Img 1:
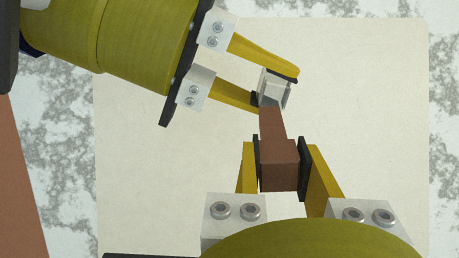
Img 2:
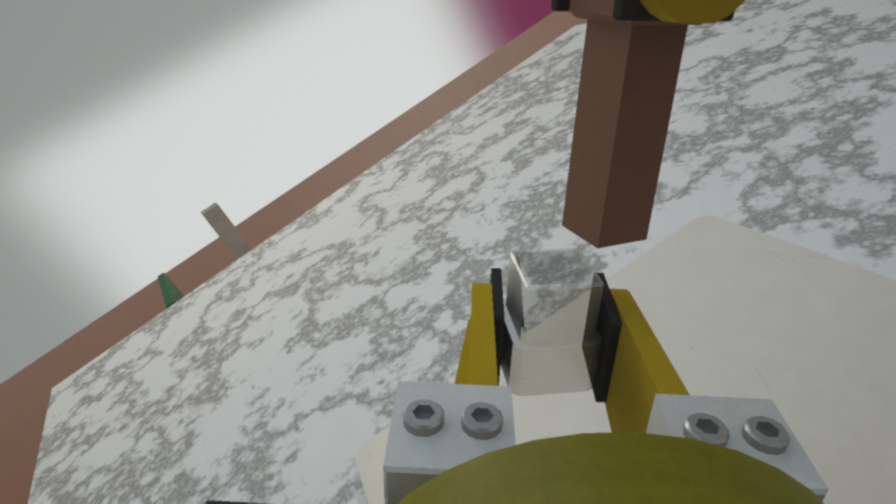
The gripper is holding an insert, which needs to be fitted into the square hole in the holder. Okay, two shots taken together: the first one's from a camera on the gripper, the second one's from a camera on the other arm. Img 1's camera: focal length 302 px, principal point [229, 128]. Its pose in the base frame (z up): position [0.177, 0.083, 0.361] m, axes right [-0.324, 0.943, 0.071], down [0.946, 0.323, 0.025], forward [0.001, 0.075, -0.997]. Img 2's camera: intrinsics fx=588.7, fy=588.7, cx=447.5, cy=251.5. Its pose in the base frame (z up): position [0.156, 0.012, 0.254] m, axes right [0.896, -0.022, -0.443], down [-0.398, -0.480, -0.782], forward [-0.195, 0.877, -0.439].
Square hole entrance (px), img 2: [555, 266]
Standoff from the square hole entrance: 8.0 mm
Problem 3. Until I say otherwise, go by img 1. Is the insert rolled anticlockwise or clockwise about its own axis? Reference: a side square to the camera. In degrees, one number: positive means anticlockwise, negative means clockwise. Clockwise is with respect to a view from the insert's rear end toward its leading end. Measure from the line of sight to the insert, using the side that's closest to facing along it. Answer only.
-8
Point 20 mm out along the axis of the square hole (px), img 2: [567, 173]
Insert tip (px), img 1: [268, 115]
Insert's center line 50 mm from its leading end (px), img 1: [278, 168]
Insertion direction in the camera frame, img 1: [0.09, -0.46, 0.88]
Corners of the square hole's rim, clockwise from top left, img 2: [516, 252], [575, 249], [597, 281], [532, 285]
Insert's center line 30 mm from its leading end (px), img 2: [628, 74]
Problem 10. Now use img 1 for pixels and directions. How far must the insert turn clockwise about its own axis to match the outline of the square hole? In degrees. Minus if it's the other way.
16
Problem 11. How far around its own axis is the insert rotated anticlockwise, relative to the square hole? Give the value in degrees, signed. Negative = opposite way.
16
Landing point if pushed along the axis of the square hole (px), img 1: [268, 109]
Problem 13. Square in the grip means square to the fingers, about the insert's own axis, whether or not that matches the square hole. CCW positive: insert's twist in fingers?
+6°
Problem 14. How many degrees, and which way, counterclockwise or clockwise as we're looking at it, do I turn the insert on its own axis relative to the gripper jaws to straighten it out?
6 degrees clockwise
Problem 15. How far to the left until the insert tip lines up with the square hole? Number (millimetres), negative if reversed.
-4.1
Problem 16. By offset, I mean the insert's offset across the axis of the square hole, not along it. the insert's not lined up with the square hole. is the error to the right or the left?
to the left
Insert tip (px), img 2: [603, 232]
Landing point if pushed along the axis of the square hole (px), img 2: [597, 267]
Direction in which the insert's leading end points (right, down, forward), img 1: [0.04, -0.49, 0.87]
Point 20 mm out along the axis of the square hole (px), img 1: [276, 111]
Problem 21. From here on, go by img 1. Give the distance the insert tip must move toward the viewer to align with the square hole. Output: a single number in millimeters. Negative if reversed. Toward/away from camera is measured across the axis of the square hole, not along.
7.5
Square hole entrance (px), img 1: [274, 97]
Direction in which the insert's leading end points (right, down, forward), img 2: [-0.03, 0.90, 0.43]
